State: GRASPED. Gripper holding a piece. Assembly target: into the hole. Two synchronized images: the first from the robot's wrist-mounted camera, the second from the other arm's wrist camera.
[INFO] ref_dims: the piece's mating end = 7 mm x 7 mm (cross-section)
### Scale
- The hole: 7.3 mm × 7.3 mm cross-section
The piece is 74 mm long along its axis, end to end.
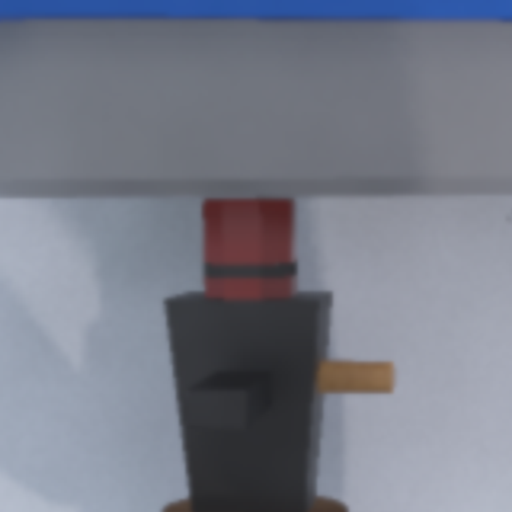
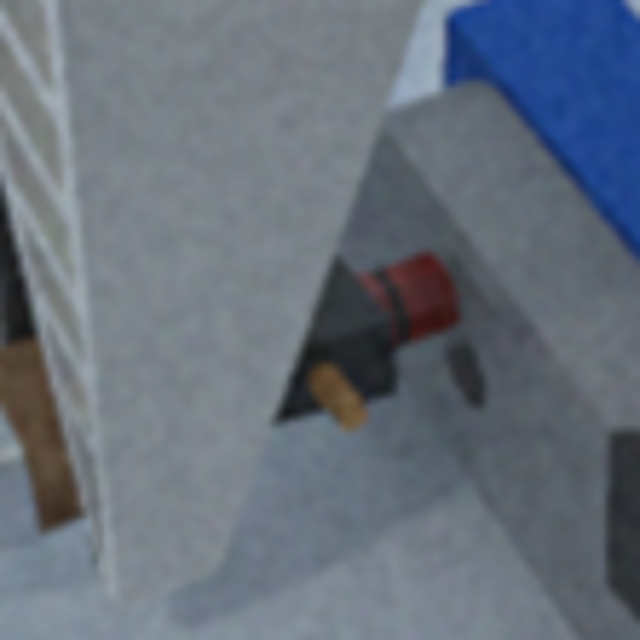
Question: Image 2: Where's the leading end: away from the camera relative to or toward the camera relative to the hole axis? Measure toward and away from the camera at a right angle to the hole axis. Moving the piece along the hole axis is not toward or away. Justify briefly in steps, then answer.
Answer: Image 2: leading end at [441, 290], hole at [464, 368]
Image 1: leading end at [249, 198], hole at [305, 196]
Let g be the gap along the axis, d the offset away from image 2's camera, and s the offset downward in image 2
s ≈ -7.1 mm
In image 2 it looks -0.5 mm out along the axis: 0.93 g + 0.36 d + 0.01 s = -0.5
In image 1 it looks -4.4 mm across the axis (right is positive): -0.64 d + 0.77 s = -4.4
Solving: g = 0.2 mm, d = -1.7 mm
Answer: Toward
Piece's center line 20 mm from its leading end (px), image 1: [254, 448]
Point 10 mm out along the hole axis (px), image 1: [306, 316]
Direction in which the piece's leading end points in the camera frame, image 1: [-0.01, -0.99, -0.15]
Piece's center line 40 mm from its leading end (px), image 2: [9, 444]
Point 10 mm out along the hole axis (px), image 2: [362, 406]
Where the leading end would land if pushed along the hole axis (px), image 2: [442, 289]
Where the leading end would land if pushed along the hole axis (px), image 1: [249, 196]
